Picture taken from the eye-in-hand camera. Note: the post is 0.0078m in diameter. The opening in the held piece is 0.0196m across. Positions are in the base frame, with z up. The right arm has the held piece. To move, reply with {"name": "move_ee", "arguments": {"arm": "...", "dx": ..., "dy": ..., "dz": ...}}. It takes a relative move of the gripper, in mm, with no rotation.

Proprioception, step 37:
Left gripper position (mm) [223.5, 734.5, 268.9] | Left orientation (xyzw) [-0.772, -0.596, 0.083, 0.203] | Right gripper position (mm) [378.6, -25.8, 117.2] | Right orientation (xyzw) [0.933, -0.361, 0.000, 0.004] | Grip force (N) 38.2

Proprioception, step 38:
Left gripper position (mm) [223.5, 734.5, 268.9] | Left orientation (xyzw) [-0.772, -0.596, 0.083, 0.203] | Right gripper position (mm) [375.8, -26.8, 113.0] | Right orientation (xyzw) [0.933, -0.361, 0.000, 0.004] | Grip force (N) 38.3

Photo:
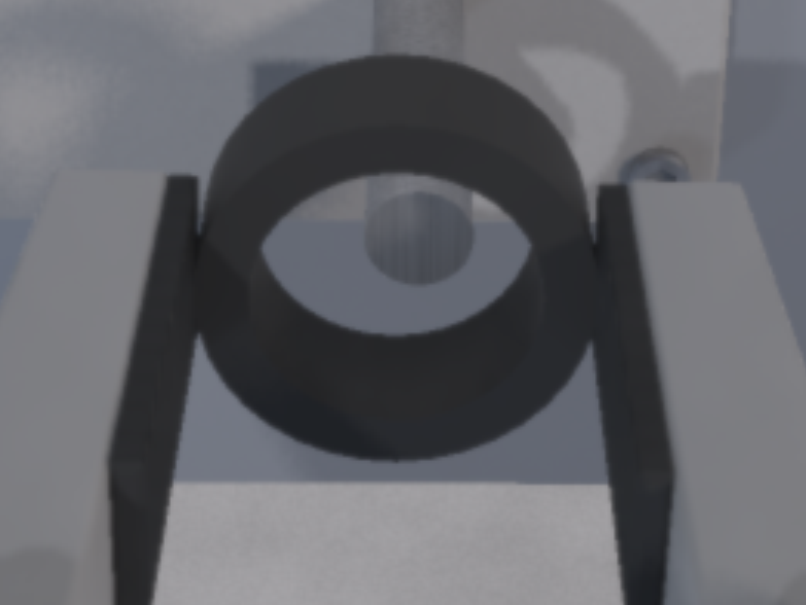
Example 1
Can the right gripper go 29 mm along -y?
{"name": "move_ee", "arguments": {"arm": "right", "dx": 0.0, "dy": -29.0, "dz": 0.0}}
